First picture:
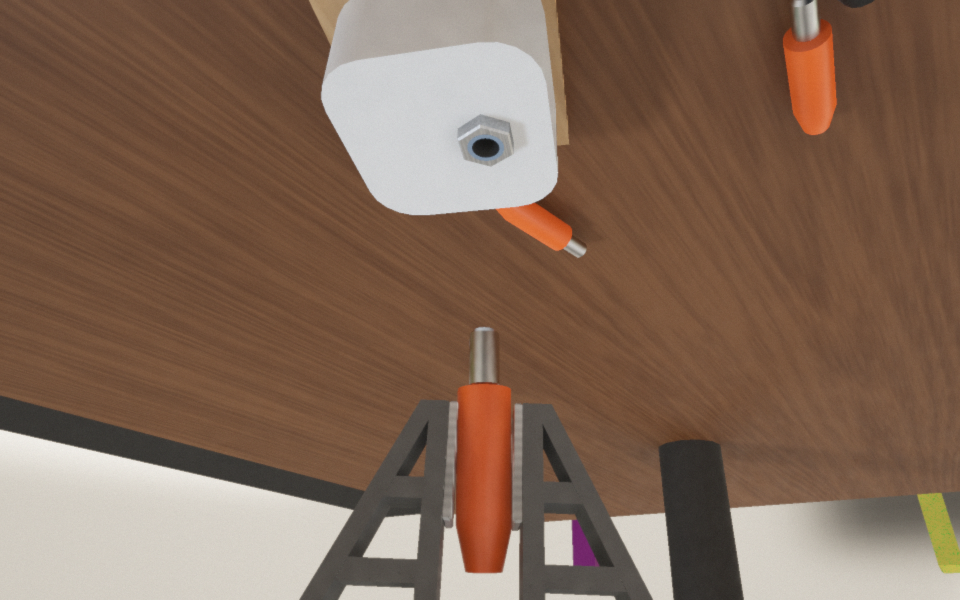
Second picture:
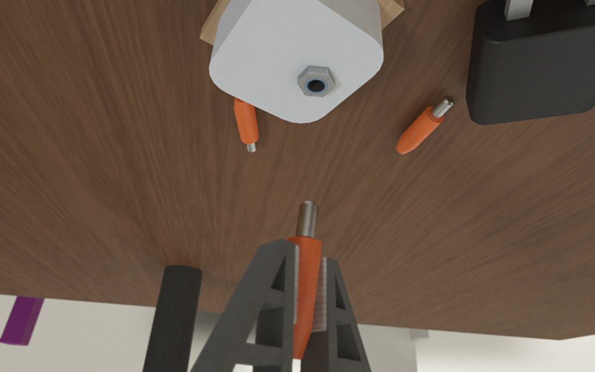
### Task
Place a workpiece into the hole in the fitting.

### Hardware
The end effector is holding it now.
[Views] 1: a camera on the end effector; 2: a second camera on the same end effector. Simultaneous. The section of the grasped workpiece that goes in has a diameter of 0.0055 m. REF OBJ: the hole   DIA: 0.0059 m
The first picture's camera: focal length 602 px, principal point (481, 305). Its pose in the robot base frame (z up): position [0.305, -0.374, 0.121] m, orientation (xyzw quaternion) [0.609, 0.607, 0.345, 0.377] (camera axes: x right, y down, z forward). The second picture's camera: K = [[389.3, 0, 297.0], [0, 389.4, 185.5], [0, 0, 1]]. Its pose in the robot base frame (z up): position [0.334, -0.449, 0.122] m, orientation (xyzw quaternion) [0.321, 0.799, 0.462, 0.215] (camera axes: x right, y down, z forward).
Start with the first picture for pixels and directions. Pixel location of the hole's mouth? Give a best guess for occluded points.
(485, 148)
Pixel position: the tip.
(484, 330)
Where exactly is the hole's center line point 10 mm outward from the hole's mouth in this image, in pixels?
(484, 184)
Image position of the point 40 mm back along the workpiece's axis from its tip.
(483, 567)
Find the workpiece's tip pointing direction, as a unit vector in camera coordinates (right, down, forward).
[0.00, -0.94, 0.34]
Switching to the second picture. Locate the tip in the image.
(309, 203)
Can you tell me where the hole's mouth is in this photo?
(316, 86)
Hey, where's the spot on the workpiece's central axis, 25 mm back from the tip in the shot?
(297, 293)
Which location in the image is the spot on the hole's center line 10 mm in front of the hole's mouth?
(315, 109)
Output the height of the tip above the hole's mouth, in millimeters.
42.4 mm
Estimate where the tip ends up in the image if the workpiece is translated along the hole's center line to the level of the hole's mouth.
(313, 90)
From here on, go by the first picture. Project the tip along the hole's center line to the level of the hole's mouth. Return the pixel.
(490, 155)
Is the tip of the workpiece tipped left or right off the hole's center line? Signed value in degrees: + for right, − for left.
-2
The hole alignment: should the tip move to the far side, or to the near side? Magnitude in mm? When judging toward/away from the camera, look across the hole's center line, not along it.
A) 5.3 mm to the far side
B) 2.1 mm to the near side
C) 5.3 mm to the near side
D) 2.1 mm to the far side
B
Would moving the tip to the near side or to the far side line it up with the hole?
near side
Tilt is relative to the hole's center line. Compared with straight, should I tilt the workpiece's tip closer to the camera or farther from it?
Farther from the camera.
